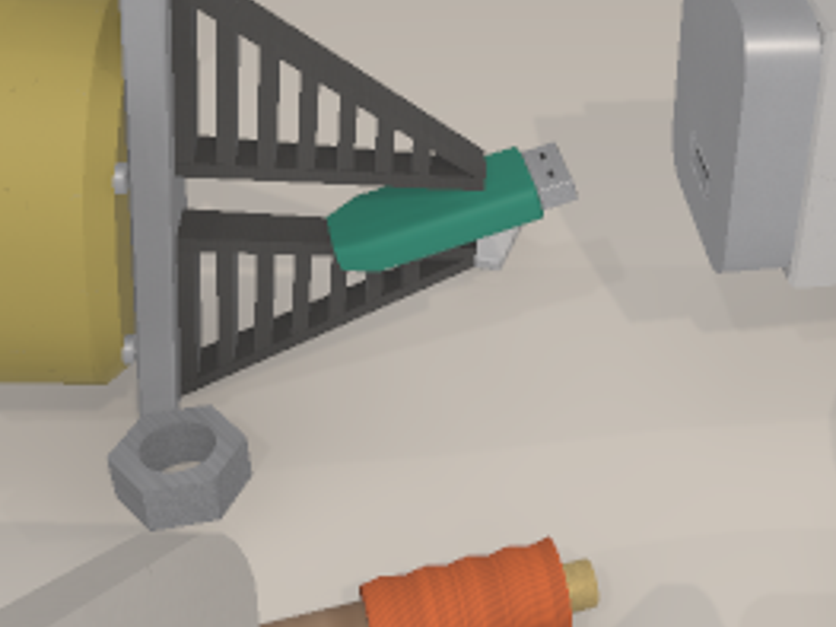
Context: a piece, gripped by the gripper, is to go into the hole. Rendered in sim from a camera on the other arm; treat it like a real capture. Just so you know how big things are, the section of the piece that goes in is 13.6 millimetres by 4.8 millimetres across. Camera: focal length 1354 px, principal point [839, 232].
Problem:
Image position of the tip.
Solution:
[566, 170]

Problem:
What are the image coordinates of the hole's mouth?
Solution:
[699, 165]

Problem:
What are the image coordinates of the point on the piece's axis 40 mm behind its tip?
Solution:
[350, 238]

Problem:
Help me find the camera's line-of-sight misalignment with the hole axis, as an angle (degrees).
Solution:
77 deg

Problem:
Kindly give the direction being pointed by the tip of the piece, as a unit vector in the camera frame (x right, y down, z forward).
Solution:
[0.91, -0.32, 0.26]

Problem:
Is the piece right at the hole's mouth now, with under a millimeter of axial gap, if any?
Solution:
no

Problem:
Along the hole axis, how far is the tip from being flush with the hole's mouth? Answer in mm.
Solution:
24.8 mm

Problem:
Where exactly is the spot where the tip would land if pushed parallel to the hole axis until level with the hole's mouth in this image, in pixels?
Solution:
[696, 162]

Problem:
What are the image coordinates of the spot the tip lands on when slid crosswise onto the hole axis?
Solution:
[568, 172]

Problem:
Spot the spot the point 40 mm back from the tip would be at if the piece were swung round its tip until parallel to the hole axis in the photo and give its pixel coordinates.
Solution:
[338, 182]

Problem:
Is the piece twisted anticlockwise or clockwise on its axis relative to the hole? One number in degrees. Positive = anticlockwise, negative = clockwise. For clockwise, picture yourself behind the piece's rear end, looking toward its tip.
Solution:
0

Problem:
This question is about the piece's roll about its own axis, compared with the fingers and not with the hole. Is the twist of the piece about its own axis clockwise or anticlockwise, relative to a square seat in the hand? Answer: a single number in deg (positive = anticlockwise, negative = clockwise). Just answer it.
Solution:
2

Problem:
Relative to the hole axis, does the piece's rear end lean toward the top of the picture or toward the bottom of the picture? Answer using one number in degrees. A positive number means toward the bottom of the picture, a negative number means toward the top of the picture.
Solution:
15

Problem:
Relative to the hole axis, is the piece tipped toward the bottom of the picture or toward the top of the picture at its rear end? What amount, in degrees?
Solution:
down, 15 deg

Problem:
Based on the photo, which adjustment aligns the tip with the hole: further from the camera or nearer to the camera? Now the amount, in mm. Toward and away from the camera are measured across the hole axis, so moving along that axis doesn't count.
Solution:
Hard to tell from this view: somewhere between 11.0 mm nearer and 0.0 mm. I'd look again from closer, or from another side.
